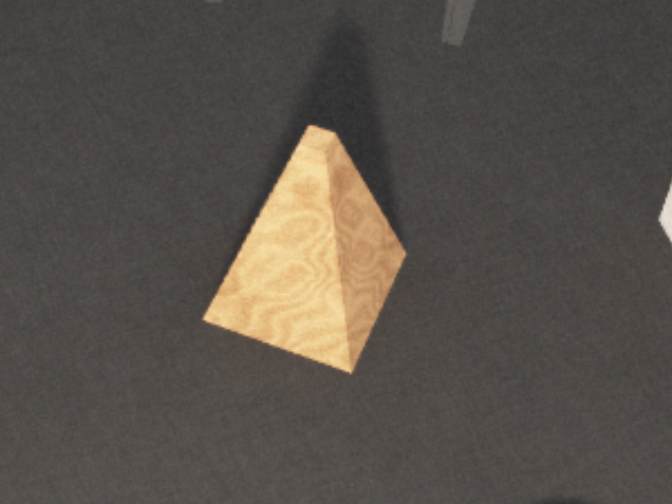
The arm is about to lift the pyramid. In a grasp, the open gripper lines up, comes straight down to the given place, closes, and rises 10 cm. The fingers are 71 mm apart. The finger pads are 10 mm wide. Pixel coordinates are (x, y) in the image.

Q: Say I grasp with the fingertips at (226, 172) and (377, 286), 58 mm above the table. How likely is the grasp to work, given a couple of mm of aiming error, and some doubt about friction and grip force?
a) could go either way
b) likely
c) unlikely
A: c
